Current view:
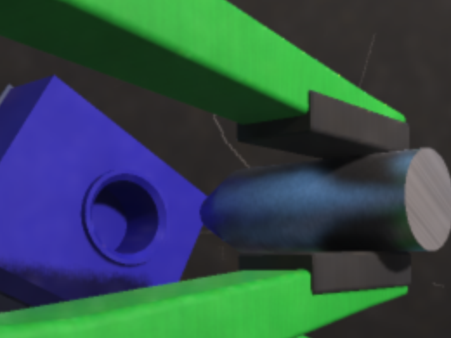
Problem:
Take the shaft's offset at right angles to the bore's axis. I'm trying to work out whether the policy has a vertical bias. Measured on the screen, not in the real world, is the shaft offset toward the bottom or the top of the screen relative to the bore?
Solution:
Bottom

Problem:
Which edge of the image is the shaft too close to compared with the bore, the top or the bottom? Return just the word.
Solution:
bottom

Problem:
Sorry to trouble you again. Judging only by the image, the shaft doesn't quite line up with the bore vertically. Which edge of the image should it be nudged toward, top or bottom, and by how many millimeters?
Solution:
Top, 1.9 mm

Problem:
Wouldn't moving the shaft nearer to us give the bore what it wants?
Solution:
No

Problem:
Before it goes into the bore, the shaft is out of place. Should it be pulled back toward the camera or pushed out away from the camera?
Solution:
Pushed out

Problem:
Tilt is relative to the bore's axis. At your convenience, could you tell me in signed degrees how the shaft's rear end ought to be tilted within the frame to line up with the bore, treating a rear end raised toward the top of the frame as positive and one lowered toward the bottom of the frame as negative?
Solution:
+2°
